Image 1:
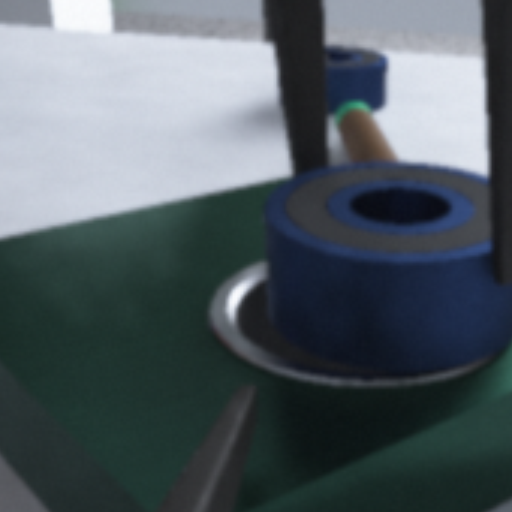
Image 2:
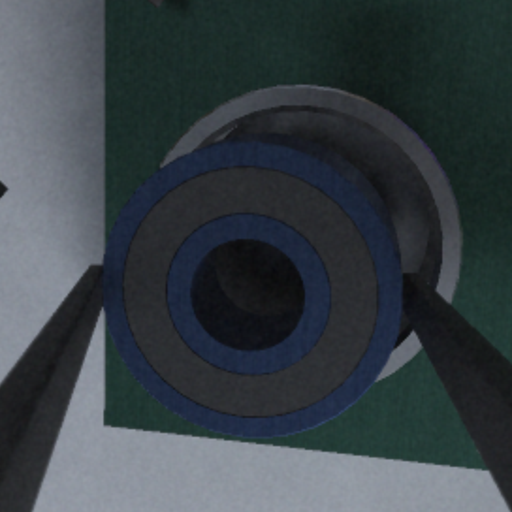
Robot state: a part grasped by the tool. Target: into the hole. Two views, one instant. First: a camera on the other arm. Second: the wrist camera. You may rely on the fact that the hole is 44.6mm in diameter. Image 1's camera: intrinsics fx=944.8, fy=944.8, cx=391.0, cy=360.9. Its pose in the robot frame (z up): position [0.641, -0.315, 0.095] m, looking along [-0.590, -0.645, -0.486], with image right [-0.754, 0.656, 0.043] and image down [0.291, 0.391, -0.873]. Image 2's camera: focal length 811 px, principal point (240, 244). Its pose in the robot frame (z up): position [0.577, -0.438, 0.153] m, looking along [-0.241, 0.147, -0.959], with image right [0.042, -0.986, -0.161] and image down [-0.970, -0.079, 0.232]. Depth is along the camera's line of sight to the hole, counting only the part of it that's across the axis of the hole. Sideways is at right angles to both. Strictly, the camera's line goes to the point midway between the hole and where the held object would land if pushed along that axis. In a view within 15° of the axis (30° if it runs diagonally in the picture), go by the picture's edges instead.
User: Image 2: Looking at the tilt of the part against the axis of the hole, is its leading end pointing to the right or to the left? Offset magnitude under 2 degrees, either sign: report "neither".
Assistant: neither
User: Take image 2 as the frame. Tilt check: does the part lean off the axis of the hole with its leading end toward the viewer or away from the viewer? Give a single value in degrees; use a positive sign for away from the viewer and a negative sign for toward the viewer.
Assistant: +1
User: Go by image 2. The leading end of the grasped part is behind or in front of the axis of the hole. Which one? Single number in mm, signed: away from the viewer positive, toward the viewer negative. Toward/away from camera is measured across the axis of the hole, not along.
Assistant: +4.7
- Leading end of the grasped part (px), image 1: (396, 305)
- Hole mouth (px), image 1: (364, 305)
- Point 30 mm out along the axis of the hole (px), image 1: (369, 134)
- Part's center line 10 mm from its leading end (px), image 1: (398, 251)
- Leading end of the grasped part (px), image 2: (265, 266)
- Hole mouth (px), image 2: (296, 249)
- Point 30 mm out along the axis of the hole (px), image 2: (274, 304)
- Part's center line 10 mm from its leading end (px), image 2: (255, 281)
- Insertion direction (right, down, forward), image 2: [0.16, -0.23, 0.96]
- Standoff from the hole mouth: 1.1 mm
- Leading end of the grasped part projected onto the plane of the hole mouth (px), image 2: (266, 265)
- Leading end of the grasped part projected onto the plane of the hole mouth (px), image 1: (396, 311)
